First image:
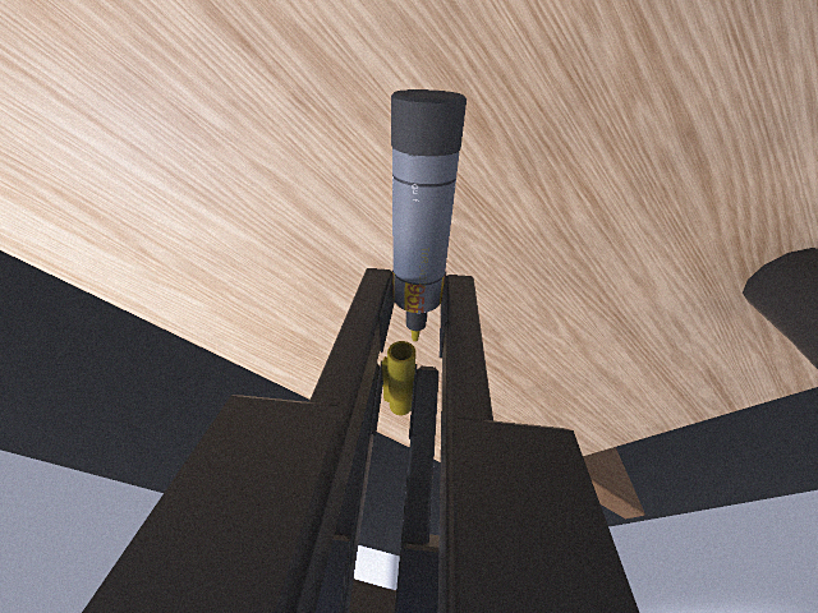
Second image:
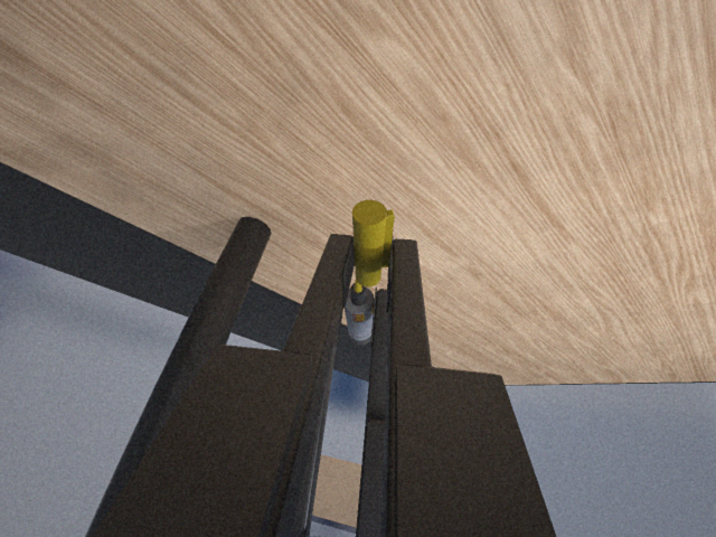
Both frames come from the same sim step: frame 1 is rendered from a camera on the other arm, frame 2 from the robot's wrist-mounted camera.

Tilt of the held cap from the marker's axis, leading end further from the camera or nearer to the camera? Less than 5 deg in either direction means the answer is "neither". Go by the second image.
neither

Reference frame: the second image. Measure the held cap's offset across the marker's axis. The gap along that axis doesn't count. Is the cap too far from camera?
No

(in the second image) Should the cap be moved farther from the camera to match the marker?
Yes

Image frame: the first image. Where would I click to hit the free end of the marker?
(415, 339)

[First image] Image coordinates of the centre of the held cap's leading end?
(401, 351)

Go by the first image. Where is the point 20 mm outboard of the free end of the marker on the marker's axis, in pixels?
(413, 375)

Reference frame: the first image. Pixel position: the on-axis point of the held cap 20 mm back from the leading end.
(401, 383)

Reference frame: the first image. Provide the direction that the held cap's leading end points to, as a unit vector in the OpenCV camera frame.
[0.03, -0.74, -0.67]

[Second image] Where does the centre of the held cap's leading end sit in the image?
(368, 276)

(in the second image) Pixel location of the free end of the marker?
(357, 280)

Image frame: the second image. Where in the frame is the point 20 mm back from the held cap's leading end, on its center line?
(368, 245)

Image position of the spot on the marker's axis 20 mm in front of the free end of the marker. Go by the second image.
(356, 255)

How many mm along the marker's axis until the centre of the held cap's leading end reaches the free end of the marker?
6.0 mm

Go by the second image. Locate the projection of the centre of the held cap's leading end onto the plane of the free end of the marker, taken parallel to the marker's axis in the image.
(368, 283)

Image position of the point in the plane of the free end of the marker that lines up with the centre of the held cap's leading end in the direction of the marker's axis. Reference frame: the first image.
(402, 339)
